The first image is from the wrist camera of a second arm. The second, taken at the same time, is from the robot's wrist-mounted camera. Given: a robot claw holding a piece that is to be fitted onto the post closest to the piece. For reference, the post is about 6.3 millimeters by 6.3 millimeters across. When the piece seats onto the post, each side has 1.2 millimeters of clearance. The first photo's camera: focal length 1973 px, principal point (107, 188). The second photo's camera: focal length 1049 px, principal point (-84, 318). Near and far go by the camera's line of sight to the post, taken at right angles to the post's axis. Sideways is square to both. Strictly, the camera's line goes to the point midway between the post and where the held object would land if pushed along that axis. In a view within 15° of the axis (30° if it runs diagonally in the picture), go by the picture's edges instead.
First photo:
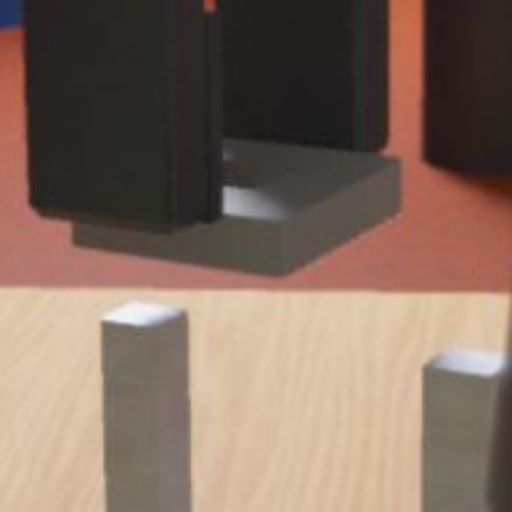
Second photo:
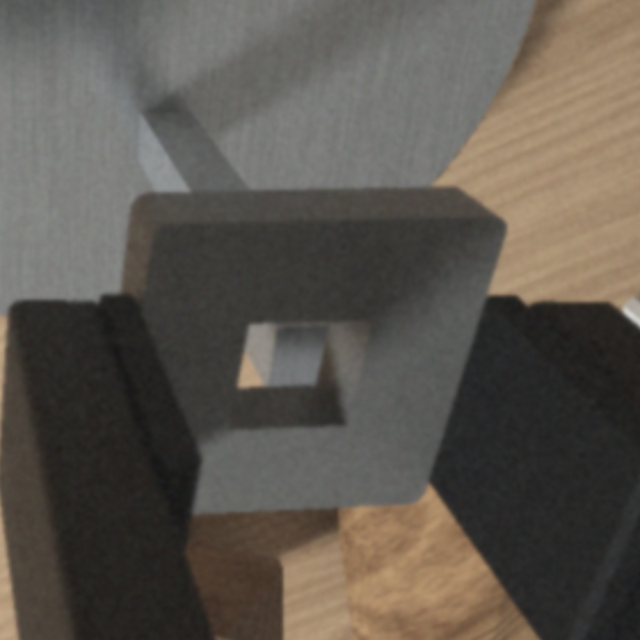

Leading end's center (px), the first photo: (239, 229)
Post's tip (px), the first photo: (144, 314)
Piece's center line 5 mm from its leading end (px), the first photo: (237, 180)
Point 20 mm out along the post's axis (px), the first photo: (140, 110)
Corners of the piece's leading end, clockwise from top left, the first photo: (67, 247), (200, 186), (406, 212), (284, 281)
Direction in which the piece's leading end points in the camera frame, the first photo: [0.05, 0.96, 0.26]
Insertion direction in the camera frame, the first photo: [0.02, 0.98, 0.21]
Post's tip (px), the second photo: (309, 358)
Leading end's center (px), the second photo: (270, 337)
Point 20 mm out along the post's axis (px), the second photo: (409, 512)
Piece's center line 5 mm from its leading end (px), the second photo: (296, 372)
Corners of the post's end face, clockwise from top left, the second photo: (276, 327), (352, 324), (340, 387), (267, 391)
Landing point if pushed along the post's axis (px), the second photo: (240, 288)
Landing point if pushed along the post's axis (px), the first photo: (240, 306)
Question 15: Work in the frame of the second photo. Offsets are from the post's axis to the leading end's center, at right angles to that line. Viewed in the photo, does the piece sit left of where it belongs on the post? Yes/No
Yes
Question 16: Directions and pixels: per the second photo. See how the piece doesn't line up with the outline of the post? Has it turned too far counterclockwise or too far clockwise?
clockwise
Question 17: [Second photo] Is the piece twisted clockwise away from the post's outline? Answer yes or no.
Yes
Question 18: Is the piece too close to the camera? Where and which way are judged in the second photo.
Yes.
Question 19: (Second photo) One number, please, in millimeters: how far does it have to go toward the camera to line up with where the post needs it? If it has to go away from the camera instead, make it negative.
-9.4 mm
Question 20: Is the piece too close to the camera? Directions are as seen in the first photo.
No.
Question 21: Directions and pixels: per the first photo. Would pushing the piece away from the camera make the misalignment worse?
Yes
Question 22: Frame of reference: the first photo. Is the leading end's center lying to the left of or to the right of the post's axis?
Right
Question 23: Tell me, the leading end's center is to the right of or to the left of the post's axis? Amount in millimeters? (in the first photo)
9.3 mm right
